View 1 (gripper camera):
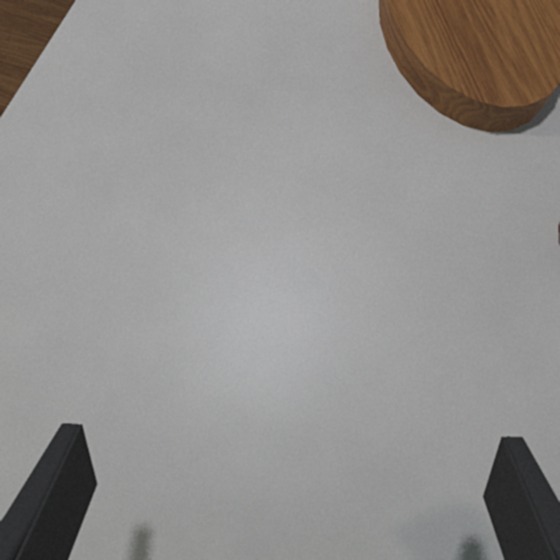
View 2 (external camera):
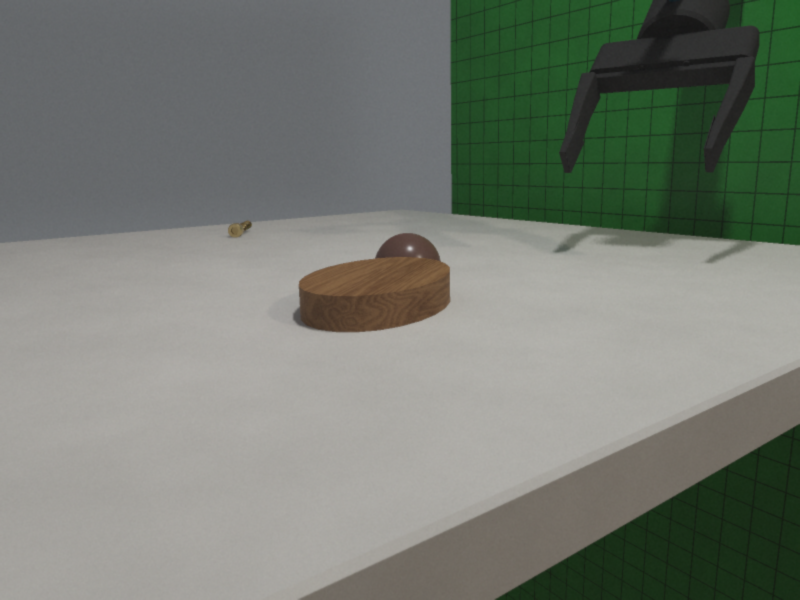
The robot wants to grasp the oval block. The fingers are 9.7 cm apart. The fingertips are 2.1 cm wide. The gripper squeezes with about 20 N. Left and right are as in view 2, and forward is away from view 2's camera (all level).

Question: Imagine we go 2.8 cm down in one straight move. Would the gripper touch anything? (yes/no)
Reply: no
